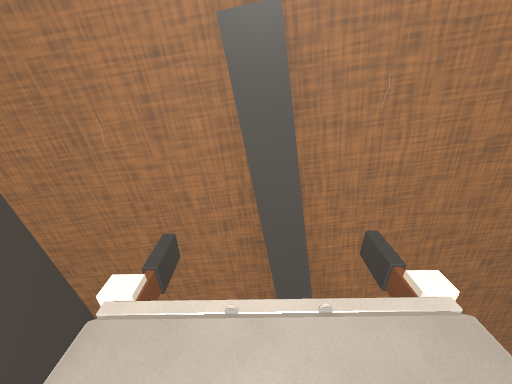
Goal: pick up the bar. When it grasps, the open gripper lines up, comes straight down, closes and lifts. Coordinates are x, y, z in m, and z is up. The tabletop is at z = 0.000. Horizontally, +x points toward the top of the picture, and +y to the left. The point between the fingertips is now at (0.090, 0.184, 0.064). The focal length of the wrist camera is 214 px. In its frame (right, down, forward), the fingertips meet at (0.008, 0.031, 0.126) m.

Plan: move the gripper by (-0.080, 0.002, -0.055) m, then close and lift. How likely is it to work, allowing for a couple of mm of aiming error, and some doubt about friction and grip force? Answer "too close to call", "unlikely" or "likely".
likely

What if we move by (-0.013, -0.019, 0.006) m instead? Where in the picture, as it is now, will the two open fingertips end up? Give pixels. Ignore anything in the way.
(211, 268) and (394, 266)

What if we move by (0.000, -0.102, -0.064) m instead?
(321, 195) and (447, 193)
